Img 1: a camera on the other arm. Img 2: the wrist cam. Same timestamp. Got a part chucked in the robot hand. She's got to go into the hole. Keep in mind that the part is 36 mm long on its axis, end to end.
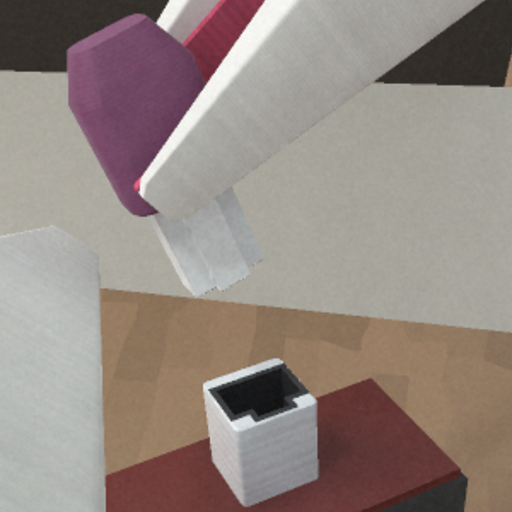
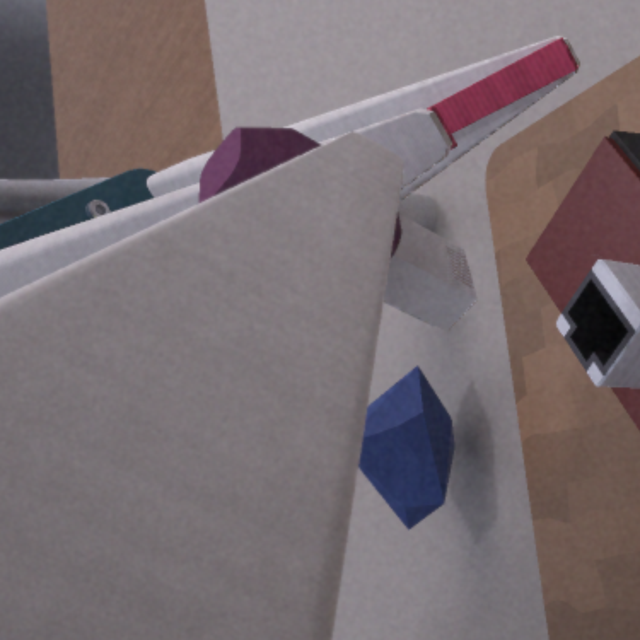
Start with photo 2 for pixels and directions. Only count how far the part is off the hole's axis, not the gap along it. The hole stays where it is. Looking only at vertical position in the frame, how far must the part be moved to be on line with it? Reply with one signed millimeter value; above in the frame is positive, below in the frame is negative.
-2 mm
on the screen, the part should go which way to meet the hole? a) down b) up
a
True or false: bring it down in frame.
True
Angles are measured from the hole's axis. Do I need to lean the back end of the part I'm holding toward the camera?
Yes.
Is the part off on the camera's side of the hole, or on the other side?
the other side
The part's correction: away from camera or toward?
Toward the camera.
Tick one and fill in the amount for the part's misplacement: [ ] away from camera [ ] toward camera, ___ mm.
Away from camera, 3 mm
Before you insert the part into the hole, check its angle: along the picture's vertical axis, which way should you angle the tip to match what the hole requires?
Up
